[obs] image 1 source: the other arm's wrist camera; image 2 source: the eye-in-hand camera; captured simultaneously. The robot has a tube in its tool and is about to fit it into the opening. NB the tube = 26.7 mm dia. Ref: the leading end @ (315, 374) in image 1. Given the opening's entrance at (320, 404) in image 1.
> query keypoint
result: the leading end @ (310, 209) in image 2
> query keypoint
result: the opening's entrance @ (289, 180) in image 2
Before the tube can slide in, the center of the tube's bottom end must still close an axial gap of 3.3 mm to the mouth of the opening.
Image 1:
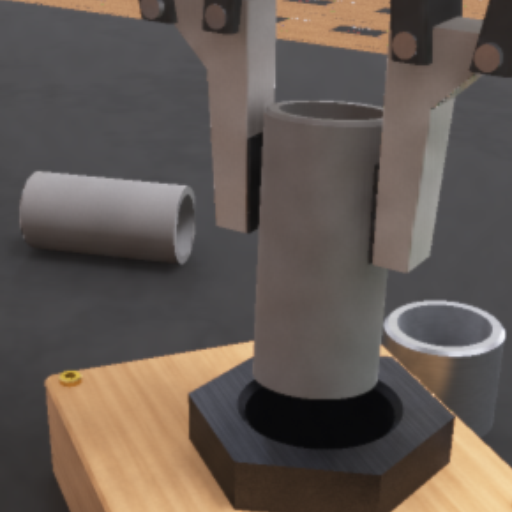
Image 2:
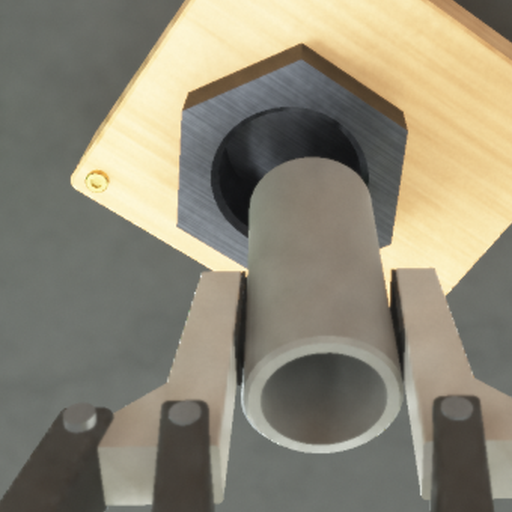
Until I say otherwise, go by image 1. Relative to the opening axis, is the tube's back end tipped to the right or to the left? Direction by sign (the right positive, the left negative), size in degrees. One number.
+1
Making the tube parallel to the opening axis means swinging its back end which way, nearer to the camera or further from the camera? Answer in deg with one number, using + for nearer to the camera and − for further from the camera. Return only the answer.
+7
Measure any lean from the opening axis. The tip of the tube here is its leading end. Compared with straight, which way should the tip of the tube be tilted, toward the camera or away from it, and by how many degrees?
Away from the camera, 7°
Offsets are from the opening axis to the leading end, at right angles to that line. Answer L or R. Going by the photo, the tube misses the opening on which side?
L
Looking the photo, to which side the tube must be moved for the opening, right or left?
Right
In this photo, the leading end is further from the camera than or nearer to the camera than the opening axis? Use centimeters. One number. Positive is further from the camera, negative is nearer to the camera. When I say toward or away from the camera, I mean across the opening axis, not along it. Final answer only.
+0.7
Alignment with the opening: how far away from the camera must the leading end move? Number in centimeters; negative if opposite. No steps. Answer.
-0.7
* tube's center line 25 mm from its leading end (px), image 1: (322, 261)
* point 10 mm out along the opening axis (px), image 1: (322, 362)
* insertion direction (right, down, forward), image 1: [-0.02, 0.87, 0.49]
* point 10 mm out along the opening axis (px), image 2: (288, 201)
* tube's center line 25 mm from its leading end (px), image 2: (315, 282)
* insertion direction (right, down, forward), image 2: [-0.01, -0.38, 0.92]
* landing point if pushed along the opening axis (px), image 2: (310, 202)
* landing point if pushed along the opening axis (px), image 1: (314, 388)
